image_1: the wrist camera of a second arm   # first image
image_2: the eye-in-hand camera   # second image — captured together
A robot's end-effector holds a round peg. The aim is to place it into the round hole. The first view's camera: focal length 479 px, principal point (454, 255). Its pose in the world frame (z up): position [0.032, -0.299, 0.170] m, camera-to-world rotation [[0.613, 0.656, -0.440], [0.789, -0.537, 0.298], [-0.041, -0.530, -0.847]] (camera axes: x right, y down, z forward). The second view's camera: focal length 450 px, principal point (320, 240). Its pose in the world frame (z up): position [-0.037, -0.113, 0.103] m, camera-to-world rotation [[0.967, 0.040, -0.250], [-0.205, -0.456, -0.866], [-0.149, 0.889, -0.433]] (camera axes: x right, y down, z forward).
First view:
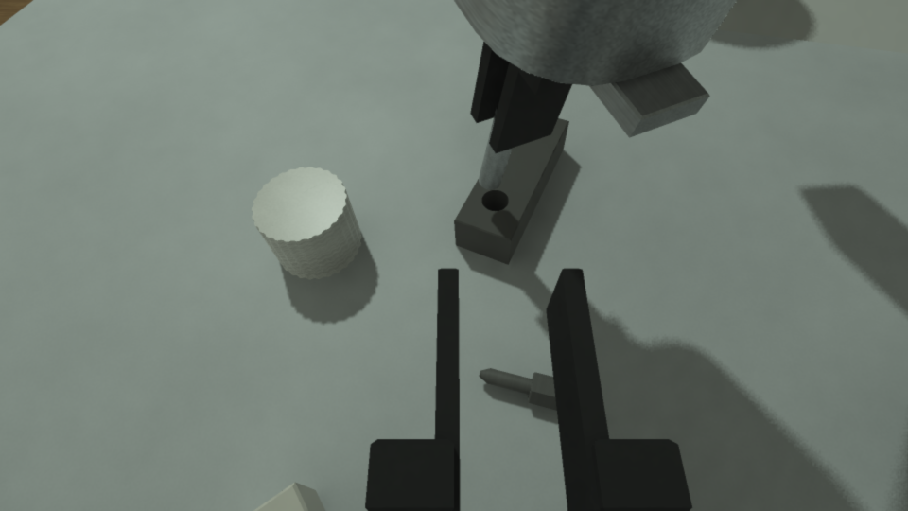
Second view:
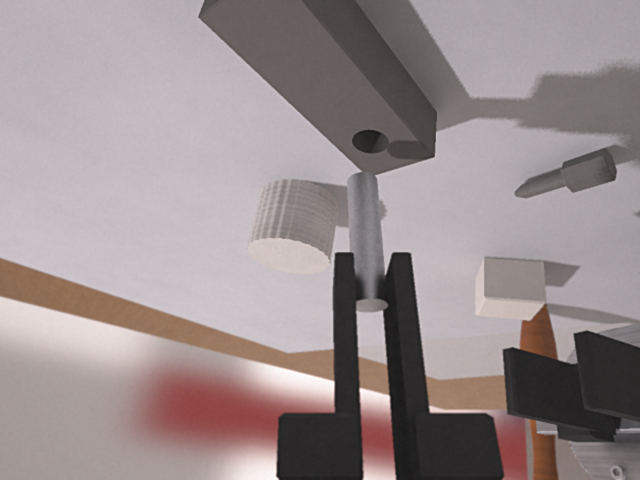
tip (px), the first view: (489, 180)
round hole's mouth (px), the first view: (495, 200)
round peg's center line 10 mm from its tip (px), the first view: (494, 164)
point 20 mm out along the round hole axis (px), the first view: (497, 166)
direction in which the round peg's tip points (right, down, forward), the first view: [-0.10, 0.44, 0.89]
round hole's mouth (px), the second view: (370, 142)
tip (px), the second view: (362, 181)
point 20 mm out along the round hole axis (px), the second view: (363, 199)
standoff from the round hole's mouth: 12.6 mm
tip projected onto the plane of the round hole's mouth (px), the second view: (366, 146)
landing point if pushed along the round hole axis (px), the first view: (489, 201)

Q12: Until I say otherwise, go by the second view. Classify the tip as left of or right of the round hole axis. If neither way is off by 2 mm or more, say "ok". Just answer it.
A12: ok

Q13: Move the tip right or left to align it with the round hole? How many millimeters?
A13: 0.9 mm right

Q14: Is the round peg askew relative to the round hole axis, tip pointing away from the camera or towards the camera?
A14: away

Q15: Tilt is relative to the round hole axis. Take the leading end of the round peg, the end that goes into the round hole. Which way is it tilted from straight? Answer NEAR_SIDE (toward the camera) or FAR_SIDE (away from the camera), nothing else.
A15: FAR_SIDE

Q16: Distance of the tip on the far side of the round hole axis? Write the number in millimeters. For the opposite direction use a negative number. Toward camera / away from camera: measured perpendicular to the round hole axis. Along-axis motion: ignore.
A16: 2.3

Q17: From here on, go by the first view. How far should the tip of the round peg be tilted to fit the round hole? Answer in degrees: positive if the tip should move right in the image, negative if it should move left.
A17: +9°

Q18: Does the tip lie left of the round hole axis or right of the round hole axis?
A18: left

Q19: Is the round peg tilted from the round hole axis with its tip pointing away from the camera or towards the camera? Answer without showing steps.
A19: away
